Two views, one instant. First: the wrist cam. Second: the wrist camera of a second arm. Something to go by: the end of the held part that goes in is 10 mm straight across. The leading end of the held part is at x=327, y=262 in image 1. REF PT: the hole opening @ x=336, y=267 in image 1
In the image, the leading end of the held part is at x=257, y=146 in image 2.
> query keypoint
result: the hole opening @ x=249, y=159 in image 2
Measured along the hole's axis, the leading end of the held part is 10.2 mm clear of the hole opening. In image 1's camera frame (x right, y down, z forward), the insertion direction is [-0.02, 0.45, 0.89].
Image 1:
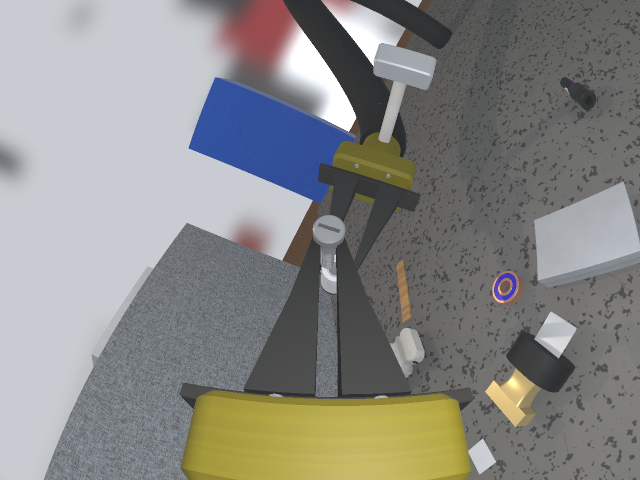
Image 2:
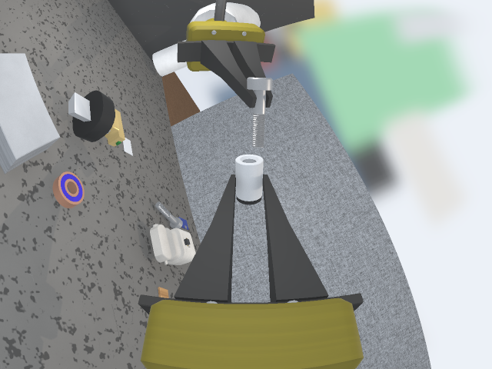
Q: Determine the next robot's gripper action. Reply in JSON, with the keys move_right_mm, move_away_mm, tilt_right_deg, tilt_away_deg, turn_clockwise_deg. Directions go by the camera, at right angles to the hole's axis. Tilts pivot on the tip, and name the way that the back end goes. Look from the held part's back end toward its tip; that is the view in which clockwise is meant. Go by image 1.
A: {"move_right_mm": 7.3, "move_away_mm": 1.3, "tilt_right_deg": 1, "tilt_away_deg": 1, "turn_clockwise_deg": 0}

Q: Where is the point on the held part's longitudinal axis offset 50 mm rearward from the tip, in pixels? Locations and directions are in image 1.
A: x=328, y=231

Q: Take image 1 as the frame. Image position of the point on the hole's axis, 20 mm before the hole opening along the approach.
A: x=338, y=257

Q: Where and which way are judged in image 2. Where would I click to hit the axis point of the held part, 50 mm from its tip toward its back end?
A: x=259, y=83

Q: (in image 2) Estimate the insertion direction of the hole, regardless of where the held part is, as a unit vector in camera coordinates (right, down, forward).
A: [0.00, 0.88, 0.48]

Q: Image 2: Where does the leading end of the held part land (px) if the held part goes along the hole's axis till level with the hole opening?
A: x=257, y=158

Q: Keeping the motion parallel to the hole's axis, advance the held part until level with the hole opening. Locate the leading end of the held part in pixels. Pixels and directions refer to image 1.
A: x=326, y=267

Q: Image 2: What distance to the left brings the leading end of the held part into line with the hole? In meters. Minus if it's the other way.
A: 0.007
